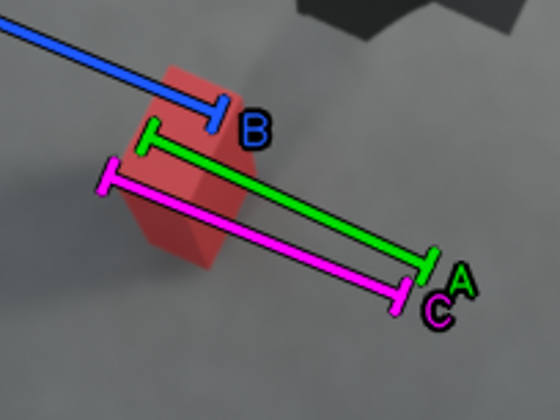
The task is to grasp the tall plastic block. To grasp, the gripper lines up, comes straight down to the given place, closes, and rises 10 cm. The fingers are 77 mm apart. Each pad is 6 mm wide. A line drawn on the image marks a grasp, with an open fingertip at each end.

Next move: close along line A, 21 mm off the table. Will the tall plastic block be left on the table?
No
